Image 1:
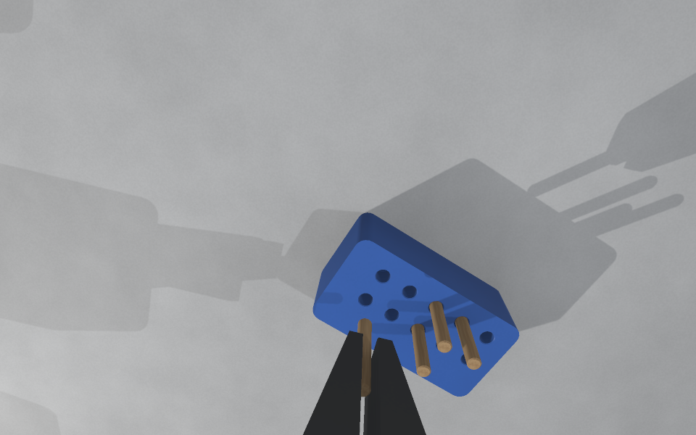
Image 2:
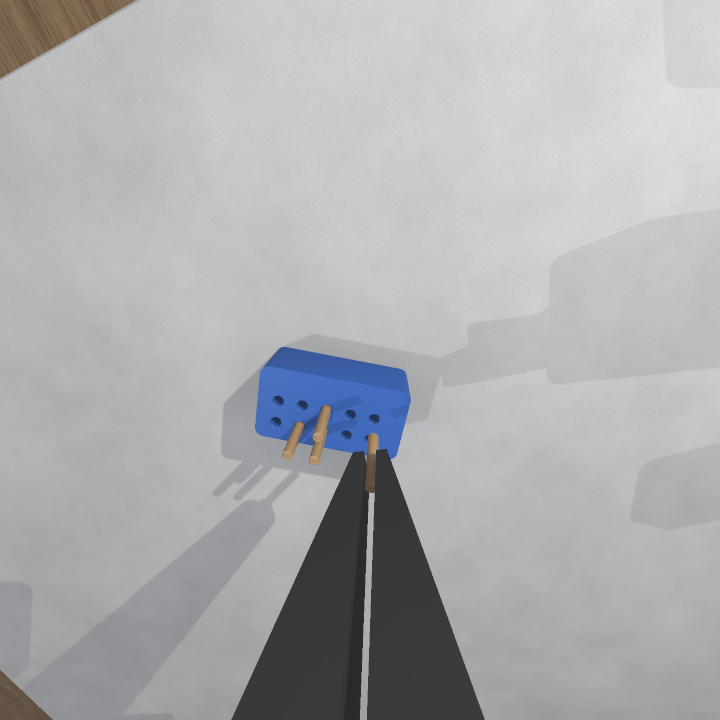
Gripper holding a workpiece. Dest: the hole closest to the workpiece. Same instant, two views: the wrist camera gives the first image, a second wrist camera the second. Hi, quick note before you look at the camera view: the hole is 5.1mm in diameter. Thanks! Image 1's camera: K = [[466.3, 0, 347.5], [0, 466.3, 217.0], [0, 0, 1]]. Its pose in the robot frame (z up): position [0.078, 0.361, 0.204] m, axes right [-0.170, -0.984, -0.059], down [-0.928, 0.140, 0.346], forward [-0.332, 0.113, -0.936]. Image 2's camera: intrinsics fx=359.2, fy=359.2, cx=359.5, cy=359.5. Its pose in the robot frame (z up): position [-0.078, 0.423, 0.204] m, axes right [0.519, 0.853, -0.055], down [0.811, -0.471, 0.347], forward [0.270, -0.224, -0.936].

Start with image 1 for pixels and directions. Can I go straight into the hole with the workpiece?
Yes. It's lined up and straight, so push it straight in.
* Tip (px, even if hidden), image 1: x=364, y=323
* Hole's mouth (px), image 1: x=365, y=299
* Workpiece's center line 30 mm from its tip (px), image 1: x=362, y=385
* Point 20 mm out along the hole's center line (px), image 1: x=364, y=331
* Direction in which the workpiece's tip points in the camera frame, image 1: [0.06, -0.35, 0.94]
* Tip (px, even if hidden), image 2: x=373, y=437
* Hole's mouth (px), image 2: x=374, y=419
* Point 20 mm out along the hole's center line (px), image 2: x=373, y=443
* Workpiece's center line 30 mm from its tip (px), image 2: x=371, y=484
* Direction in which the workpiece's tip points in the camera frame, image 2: [0.06, -0.35, 0.94]
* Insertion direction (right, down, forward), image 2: [0.05, -0.35, 0.94]
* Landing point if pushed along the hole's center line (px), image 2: x=374, y=419
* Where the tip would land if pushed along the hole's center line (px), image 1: x=365, y=300
